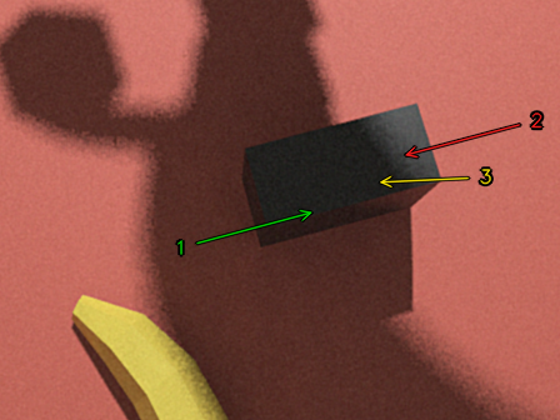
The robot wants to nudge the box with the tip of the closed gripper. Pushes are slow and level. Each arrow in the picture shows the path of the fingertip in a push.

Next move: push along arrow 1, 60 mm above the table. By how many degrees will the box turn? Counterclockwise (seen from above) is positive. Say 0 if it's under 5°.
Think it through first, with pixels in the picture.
The push goes from (197, 243) to (310, 212).
In the picture, it goes mostly right.
The center of mass is at (334, 179). Projected to the push's height, it's at (340, 167).
The push's line passes below the center of mass.
Pushing right, below the center of mass, turns it counterclockwise.
Answer: 12
